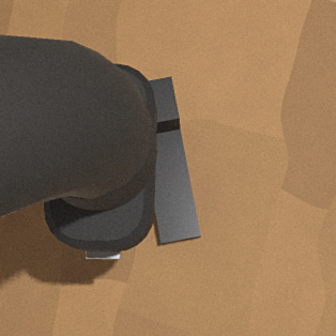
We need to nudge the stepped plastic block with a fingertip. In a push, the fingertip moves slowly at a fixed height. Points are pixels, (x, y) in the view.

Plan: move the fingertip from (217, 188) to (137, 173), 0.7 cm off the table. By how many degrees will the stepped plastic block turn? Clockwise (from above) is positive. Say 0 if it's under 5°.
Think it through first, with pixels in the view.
In the view, it goes mostly left.
The center of mass is at (163, 143).
The push's line passes below the center of mass.
Pushing left, below the center of mass, turns it clockwise.
Answer: 46
